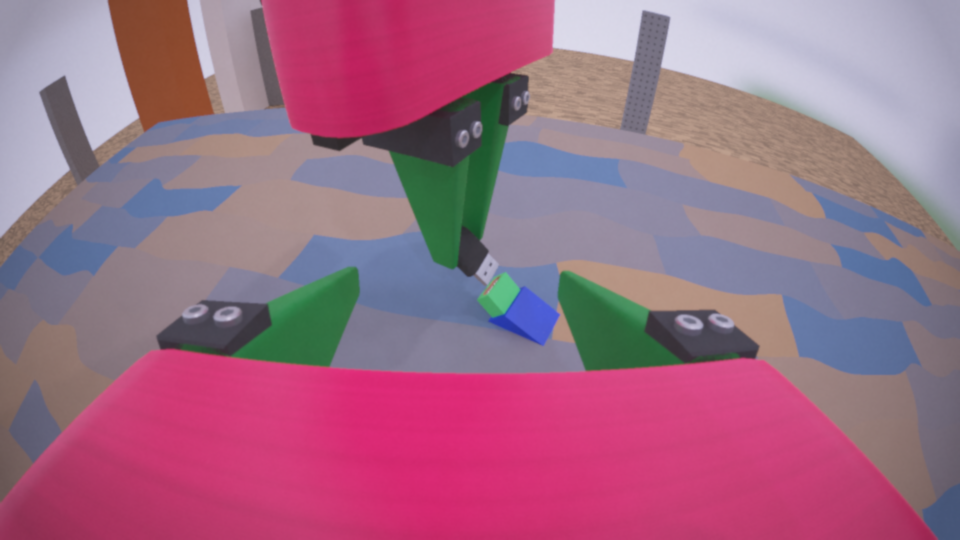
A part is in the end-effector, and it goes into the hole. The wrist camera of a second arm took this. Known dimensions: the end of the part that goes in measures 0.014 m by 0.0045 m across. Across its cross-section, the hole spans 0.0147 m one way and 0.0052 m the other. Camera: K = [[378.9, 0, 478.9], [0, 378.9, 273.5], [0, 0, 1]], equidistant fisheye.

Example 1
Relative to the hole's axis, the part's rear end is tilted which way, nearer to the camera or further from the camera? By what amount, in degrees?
Nearer, 7 degrees
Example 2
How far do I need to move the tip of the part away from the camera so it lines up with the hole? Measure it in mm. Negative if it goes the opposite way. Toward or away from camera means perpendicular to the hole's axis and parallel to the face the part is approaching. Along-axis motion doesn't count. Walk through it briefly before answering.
Tip at (490,275), hole at (491,285)
Gap along the axis ≈ 5.0 mm
Pushed straight in, it lands at (497,283)
Its miss has a component of 1.9 px nearer to the camera
Scale that way ≈ 0.53 px/mm
Offset = 1.9 / 0.53 = 3.6 mm
Answer: 3.6
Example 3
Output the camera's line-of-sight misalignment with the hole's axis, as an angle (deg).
74 degrees
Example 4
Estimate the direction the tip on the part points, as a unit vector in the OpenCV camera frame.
[0.67, 0.66, 0.34]
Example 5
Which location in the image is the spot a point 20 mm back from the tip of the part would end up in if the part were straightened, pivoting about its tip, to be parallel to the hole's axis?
(465,245)
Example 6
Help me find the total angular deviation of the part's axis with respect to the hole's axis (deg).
8 degrees
